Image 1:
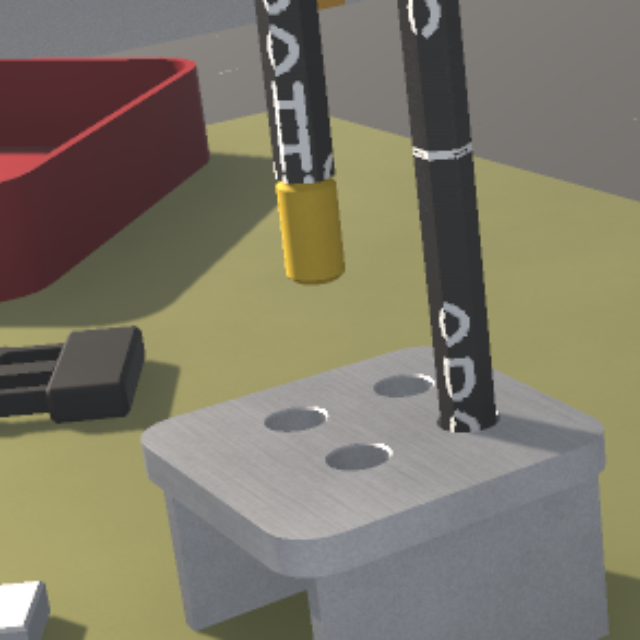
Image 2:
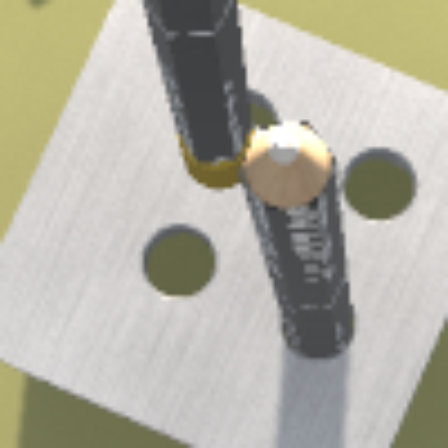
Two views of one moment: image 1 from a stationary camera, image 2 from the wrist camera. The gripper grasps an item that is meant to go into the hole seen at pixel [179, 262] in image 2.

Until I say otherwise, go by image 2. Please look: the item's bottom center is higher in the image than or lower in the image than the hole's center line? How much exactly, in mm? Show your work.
Bottom at [219, 155], hole at [179, 262]
Gap along the axis ≈ 23.3 mm
Pushed straight in, it lands at [231, 191]
Its miss has a component of 70.4 px toward the top of the picture
Scale that way ≈ 8.21 px/mm
Offset = 70.4 / 8.21 = 8.6 mm
Answer: 8.6 mm higher
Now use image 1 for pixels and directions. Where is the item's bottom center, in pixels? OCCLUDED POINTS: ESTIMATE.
[316, 278]
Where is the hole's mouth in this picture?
[358, 456]
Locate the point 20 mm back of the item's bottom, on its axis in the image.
[301, 138]
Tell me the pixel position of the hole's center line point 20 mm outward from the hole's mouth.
[342, 323]
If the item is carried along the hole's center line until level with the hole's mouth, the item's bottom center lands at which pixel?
[336, 430]
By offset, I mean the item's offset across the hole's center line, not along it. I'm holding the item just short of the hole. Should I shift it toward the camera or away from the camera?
I should shift it toward the camera.
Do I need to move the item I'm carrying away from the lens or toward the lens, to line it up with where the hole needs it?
I need to move it toward the lens.
